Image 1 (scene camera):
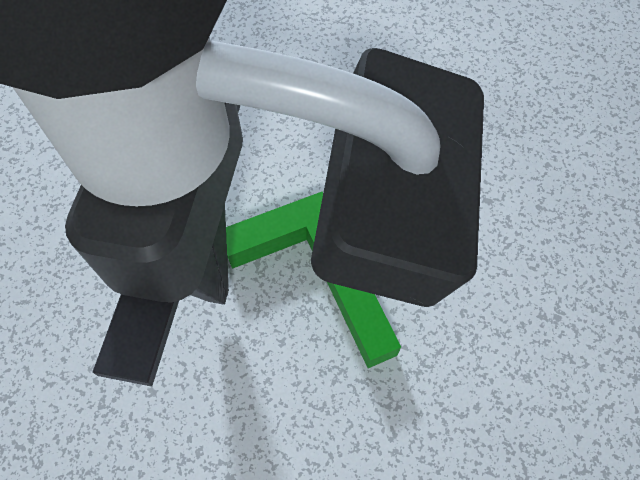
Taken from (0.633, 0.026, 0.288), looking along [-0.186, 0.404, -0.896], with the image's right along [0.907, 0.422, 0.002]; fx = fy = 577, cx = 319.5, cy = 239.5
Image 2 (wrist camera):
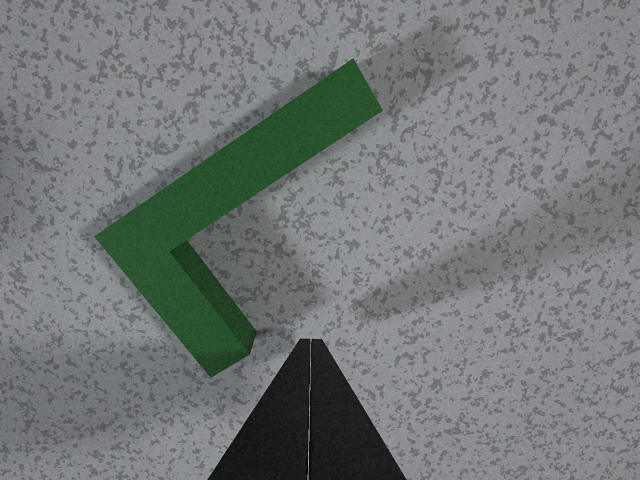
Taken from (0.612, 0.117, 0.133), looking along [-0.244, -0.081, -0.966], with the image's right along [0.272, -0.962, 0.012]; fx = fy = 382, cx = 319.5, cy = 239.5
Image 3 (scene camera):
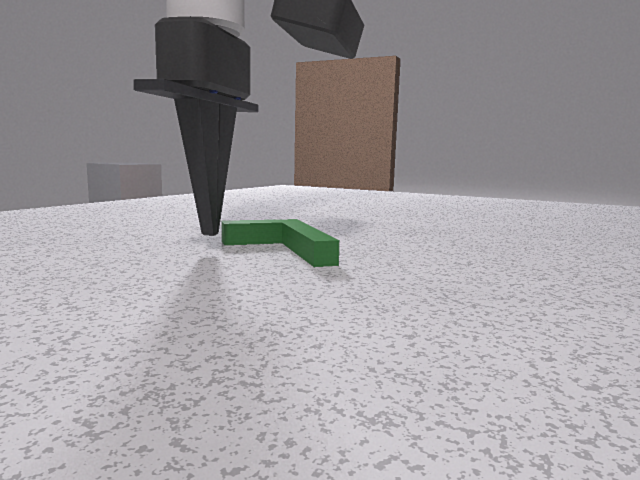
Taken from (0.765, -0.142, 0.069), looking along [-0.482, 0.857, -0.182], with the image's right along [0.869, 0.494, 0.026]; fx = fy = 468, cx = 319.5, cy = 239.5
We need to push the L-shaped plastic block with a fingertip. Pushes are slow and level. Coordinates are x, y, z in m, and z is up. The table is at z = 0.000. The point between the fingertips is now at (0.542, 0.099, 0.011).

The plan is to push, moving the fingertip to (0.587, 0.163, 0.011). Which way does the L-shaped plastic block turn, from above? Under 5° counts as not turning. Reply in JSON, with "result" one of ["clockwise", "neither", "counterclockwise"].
{"result": "clockwise"}
